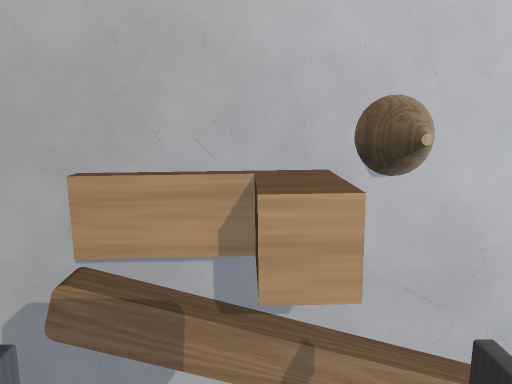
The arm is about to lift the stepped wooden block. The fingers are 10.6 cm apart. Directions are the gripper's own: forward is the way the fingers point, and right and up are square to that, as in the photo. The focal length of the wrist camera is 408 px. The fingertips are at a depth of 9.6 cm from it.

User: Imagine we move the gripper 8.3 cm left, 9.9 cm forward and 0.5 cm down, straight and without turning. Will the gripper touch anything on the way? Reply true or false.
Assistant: true
